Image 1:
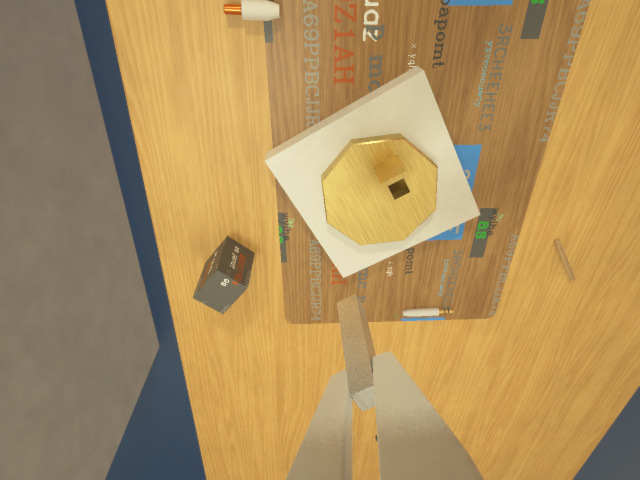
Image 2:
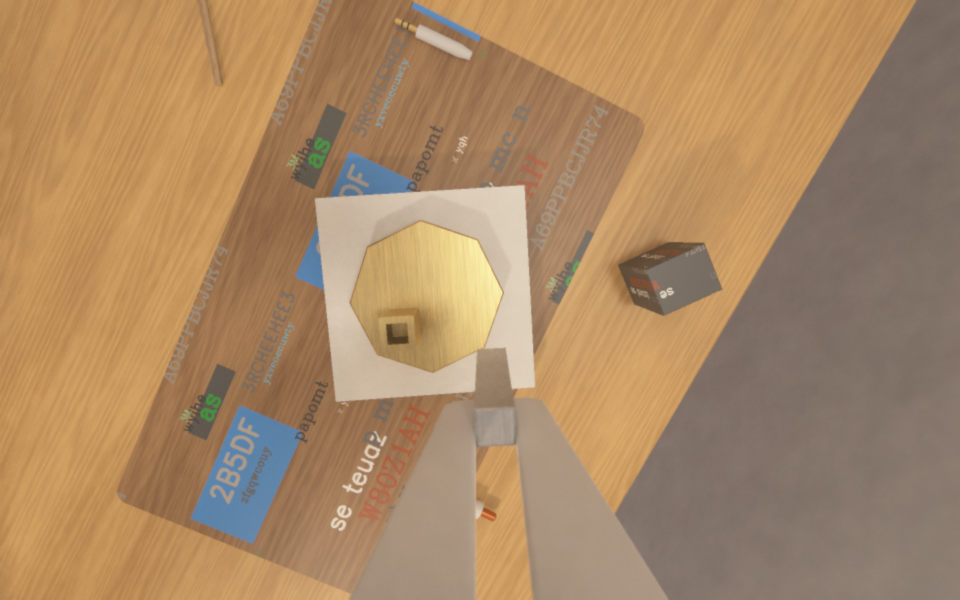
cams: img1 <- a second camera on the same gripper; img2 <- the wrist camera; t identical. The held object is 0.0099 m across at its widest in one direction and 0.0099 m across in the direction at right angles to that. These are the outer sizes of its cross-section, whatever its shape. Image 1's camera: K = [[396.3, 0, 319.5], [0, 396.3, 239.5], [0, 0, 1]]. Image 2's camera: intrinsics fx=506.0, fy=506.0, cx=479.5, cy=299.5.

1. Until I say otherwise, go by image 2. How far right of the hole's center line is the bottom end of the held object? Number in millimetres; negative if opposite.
42.9

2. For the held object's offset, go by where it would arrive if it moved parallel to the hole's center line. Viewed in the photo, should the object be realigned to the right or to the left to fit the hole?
Left

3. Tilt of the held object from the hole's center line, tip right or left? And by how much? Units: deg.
right, 2 degrees

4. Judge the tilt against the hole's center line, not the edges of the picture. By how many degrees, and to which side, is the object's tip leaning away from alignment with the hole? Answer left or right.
2 degrees, right

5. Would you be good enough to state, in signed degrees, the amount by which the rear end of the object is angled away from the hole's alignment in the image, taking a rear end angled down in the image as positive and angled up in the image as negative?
+3°

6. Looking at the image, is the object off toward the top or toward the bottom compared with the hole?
It's off toward the top of the image.
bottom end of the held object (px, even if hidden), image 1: (350, 304)
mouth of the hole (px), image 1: (399, 189)
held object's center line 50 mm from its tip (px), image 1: (366, 389)
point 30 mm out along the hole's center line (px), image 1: (410, 212)
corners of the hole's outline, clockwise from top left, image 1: (387, 186), (403, 178), (410, 192), (394, 199)
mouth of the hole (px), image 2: (397, 333)
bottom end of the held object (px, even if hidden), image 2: (492, 361)
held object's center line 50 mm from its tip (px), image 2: (494, 420)
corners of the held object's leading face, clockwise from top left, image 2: (478, 350), (504, 348), (505, 373), (480, 374)
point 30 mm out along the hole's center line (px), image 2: (388, 346)
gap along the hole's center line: 78.6 mm
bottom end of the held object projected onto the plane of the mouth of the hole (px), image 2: (483, 323)
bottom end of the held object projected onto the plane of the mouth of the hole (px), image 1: (338, 222)

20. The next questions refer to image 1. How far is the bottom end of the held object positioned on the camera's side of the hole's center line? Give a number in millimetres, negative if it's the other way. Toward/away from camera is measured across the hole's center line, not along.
-10.5

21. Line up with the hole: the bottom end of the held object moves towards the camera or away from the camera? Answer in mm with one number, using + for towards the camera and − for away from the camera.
10.5
